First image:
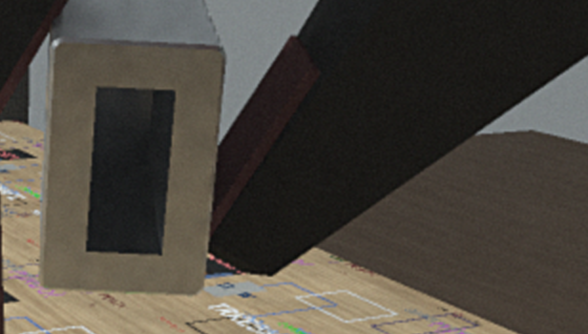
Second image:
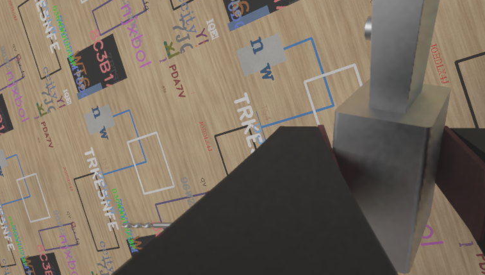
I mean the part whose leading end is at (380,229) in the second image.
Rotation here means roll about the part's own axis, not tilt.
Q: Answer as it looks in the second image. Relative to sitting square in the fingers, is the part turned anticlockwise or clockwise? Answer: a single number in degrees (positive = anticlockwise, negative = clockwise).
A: -27
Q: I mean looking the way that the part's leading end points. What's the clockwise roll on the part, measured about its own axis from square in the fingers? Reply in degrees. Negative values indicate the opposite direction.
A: 27
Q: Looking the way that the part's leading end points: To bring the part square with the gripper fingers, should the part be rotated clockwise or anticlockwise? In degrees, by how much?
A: Anticlockwise, 27 degrees
